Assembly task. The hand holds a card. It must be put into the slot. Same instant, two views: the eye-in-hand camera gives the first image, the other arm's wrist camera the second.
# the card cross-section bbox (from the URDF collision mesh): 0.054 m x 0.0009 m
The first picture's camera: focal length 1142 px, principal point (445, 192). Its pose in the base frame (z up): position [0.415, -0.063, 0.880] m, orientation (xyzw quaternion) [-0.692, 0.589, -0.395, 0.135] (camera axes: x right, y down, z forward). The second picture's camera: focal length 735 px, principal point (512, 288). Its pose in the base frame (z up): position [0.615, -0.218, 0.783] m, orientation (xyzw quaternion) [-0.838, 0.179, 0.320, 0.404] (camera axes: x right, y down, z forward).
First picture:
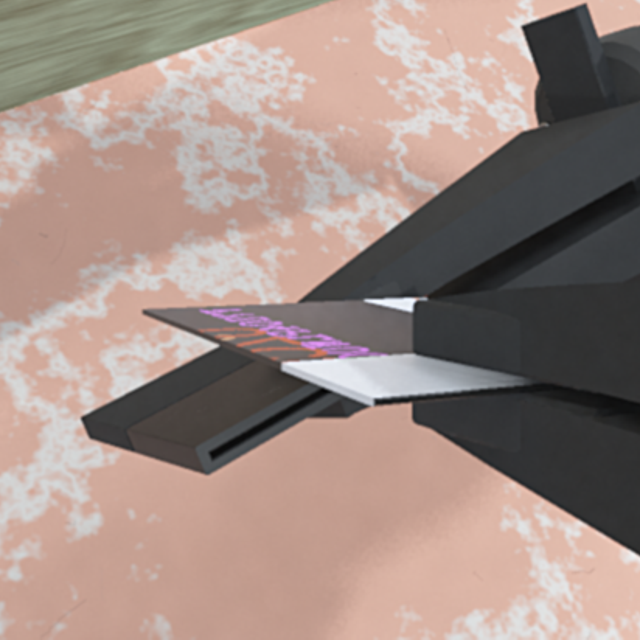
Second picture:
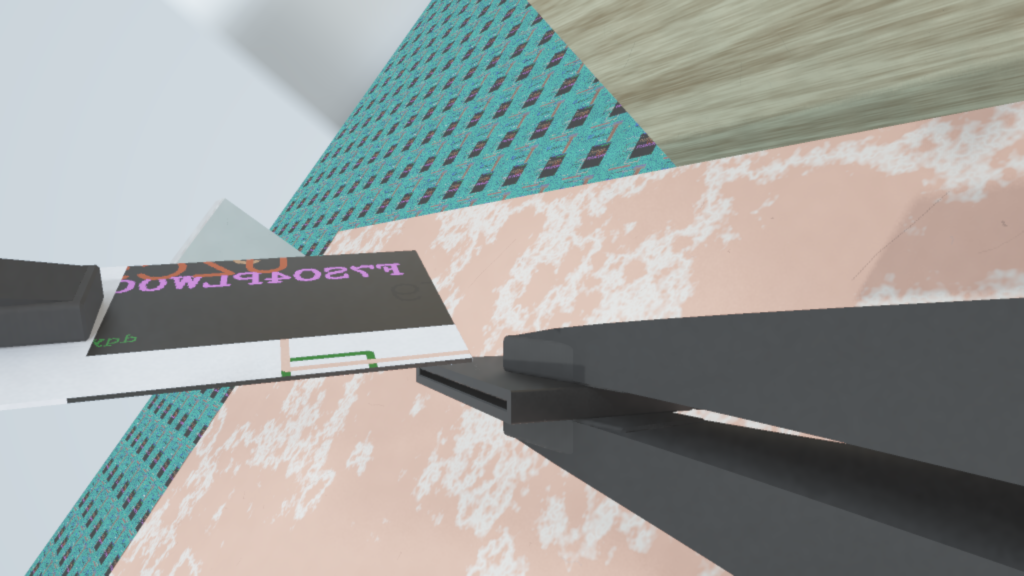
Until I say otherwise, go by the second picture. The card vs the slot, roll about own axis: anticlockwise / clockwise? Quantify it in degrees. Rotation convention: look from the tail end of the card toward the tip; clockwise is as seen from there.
22° clockwise

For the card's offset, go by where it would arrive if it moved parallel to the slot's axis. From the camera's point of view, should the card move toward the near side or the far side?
Toward the near side.

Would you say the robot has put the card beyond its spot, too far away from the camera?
Yes

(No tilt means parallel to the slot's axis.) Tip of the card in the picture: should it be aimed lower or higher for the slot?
lower

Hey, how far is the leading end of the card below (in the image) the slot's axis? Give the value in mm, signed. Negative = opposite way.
-17.8

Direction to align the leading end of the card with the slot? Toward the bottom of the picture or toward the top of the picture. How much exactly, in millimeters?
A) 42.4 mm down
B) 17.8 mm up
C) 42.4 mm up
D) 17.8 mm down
D

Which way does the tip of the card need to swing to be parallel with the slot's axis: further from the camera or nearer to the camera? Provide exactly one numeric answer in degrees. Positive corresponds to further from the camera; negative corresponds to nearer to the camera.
6

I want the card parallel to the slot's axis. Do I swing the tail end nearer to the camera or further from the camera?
Nearer
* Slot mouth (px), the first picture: (338, 383)
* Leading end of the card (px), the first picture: (291, 305)
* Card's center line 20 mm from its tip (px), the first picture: (339, 318)
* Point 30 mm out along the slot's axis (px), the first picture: (427, 393)
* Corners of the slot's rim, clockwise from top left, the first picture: (214, 449), (444, 319), (446, 325), (217, 457)
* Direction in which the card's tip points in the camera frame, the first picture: [-0.51, -0.02, 0.86]
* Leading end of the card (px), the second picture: (440, 297)
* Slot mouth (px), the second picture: (454, 385)
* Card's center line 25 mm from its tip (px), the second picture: (312, 306)
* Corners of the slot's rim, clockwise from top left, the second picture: (419, 368), (504, 400), (504, 409), (419, 374)
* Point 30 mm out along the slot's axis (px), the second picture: (298, 394)
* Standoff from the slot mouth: 1.9 mm
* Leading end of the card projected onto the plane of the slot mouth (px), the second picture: (449, 297)
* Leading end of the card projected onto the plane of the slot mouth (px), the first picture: (286, 305)

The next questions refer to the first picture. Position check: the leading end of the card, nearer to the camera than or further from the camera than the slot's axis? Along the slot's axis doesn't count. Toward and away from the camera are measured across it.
Nearer

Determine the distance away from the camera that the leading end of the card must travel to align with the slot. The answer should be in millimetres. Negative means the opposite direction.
11.7
